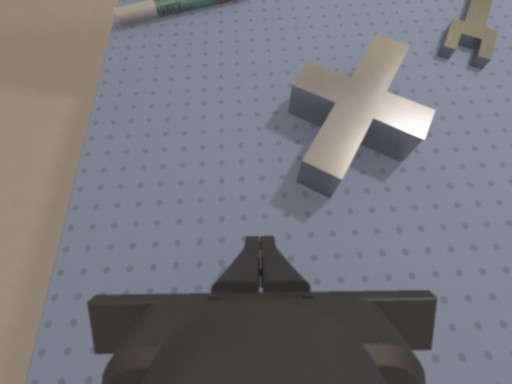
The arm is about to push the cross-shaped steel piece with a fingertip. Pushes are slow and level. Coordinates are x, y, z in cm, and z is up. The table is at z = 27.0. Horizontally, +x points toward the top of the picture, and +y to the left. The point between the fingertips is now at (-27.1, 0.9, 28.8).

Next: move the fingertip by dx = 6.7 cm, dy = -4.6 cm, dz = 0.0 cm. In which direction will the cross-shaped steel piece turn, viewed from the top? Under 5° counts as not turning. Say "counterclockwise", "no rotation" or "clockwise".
no rotation

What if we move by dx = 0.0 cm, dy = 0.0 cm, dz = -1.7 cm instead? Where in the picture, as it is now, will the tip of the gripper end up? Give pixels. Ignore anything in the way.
(260, 255)

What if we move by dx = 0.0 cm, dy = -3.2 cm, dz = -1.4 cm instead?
(308, 254)

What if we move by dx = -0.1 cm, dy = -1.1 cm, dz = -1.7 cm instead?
(277, 257)

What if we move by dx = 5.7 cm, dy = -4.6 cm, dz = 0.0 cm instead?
(324, 169)

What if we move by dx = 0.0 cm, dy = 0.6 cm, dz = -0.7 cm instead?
(250, 252)
